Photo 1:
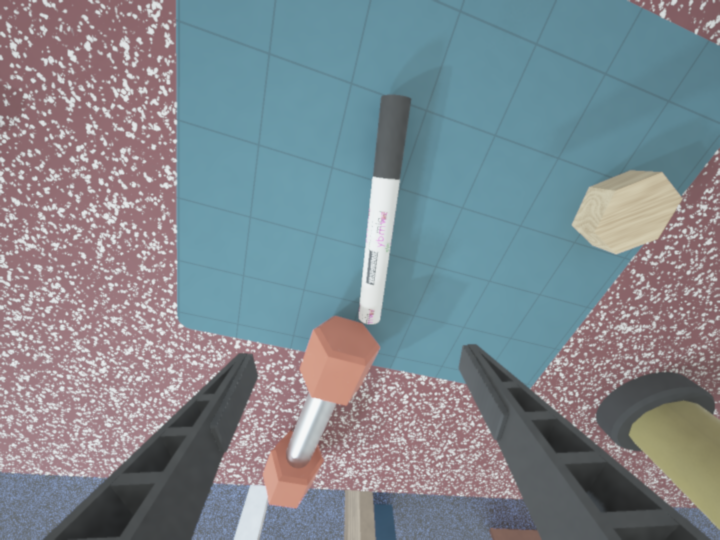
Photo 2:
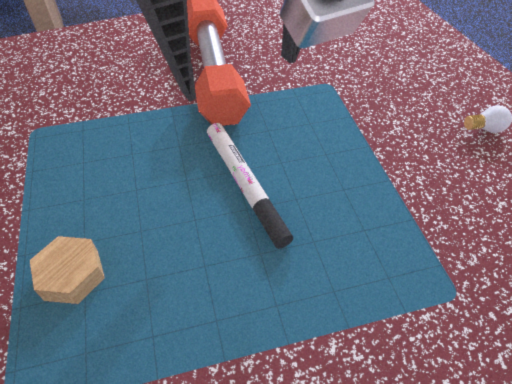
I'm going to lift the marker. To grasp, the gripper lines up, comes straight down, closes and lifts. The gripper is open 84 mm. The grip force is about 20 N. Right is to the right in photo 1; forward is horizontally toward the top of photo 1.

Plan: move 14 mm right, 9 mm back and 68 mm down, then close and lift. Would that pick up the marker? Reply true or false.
false

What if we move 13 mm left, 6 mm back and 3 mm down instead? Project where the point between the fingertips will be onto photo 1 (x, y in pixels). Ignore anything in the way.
(328, 367)

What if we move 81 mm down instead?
(356, 275)
